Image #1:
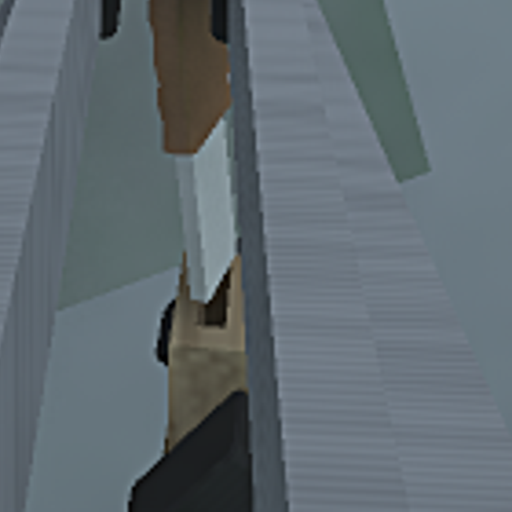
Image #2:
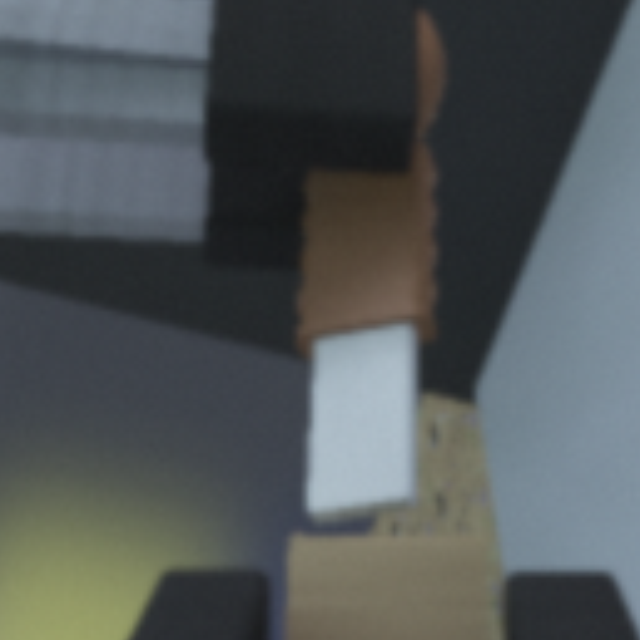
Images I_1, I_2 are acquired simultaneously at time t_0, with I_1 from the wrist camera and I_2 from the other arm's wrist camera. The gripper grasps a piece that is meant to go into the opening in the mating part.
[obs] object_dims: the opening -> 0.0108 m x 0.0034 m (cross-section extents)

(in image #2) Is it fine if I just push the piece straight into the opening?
Not yet. Tilt the piece's back end 6° nearer to the camera, pivoting on its tip. Twist it 17° anticlockwise, as seen from its back end. Move the piece 2.4 mm to the right. Then slide it straight in.
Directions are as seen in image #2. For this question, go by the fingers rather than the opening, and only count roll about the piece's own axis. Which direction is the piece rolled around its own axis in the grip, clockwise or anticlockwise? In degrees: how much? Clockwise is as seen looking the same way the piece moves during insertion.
clockwise, 23°
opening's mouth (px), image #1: (214, 295)
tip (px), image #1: (214, 276)
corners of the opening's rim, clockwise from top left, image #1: (204, 264), (231, 267), (225, 328), (196, 325)
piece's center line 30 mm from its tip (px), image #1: (190, 37)
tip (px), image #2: (361, 510)
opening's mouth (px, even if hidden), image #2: (387, 556)
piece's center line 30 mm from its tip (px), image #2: (368, 254)
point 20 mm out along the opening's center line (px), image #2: (389, 361)
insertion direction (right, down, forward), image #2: [-0.02, 0.85, -0.52]
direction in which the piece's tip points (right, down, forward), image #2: [-0.02, 0.80, -0.60]
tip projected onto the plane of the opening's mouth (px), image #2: (360, 555)
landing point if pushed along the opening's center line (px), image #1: (214, 309)
